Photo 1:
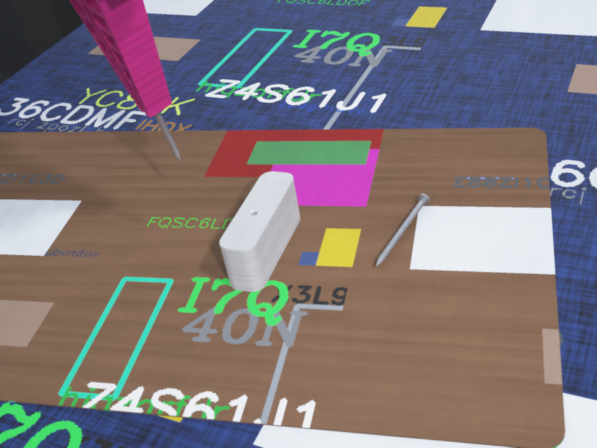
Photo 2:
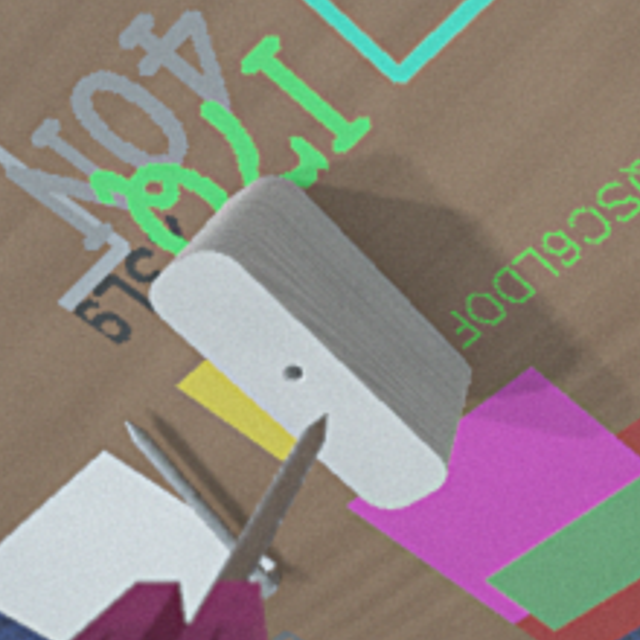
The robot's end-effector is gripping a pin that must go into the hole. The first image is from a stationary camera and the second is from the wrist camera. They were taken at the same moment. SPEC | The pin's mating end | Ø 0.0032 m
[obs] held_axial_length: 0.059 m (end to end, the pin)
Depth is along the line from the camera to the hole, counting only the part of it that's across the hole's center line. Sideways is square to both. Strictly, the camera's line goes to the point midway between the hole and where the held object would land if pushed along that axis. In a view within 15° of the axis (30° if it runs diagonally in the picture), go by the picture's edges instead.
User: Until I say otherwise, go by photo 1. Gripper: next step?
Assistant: Tilt the pin's rear end 8° right and 3° farther from the camera, pivoting on its tip. Shift the pin 29.5 mm right and 10.2 mm closer to the camera. Then slide it straight in.
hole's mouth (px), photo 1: [253, 212]
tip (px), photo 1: [179, 160]
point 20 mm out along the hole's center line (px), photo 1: [246, 181]
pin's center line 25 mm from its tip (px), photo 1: [160, 120]
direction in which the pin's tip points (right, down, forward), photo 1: [0.27, 0.70, 0.66]
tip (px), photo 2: [326, 414]
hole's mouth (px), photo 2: [293, 374]
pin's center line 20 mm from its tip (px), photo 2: [262, 527]
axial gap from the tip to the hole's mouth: 34.3 mm
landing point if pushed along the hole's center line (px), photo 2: [393, 267]
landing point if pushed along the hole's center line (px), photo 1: [195, 215]
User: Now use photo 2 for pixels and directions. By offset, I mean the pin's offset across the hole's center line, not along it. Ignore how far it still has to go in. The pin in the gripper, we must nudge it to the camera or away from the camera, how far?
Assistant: Away from the camera, 30.4 mm.
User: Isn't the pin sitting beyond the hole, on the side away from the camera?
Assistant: No
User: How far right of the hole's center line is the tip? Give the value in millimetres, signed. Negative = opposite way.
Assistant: +7.1
